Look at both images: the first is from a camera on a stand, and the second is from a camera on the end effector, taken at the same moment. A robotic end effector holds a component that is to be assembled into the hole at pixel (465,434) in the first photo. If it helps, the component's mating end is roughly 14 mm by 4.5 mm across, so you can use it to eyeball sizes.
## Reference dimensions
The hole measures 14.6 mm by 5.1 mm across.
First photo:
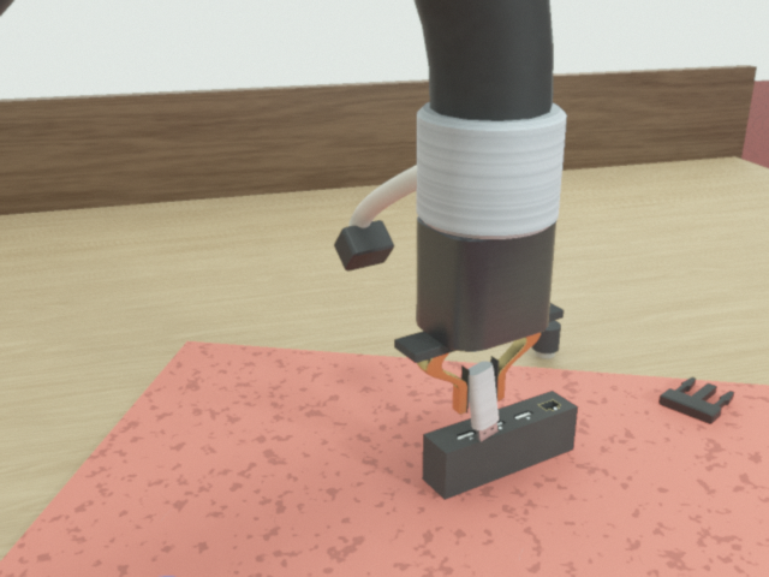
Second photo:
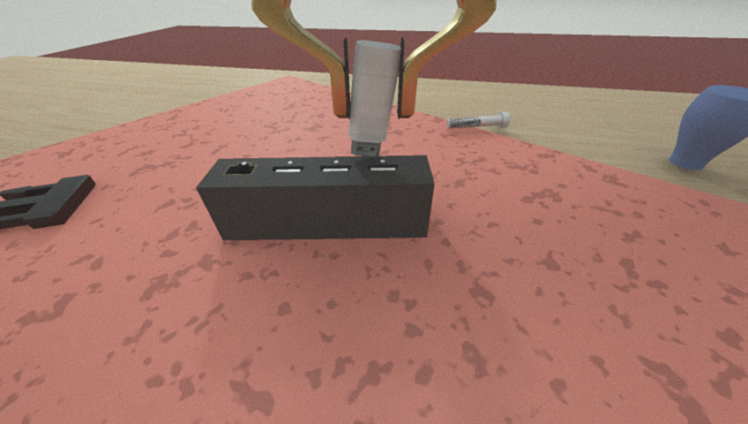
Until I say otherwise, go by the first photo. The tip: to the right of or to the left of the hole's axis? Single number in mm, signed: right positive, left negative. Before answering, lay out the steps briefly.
Tip at (486, 435), hole at (465, 434)
Gap along the axis ≈ 1.8 mm
Pushed straight in, it lands at (486, 437)
Its miss has a component of 21.1 px right
Scale that way ≈ 1.67 px/mm
Offset = 21.1 / 1.67 = 12.6 mm
So: 12.6

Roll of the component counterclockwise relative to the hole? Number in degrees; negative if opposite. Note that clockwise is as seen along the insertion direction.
5

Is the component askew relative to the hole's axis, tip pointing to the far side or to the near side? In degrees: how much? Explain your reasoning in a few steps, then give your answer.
Tip at (486, 435)
30 mm back along its center line: (481, 393)
If it were straight, that would be at (489, 391)
The difference has a component of 1.8 px to the near side
At about 0.85 px/mm, that's 1.8 / 0.85 = 2.1 mm
Its back end leans asin(2.1 / 30) = 4° that way, so its tip points to the far side
So: 4° to the far side

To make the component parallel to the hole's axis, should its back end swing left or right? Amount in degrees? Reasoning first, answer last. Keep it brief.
Tip at (486, 435)
30 mm back along its center line: (481, 393)
If it were straight, that would be at (489, 391)
The difference has a component of 7.3 px left
At about 1.72 px/mm, that's 7.3 / 1.72 = 4.2 mm
Its back end leans asin(4.2 / 30) = 8° that way, so its tip points right
So: 8° right

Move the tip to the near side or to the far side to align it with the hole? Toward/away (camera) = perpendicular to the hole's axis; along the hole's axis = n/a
far side
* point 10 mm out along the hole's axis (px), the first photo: (466, 420)
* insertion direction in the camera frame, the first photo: [0.00, 0.92, 0.39]
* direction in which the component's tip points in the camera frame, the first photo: [0.15, 0.89, 0.43]
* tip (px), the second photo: (364, 154)
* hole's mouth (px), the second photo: (383, 167)
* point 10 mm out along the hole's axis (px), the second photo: (383, 148)
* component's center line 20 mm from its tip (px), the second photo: (370, 114)
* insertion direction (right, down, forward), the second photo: [0.02, 0.76, 0.65]
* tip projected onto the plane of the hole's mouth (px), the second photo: (365, 157)
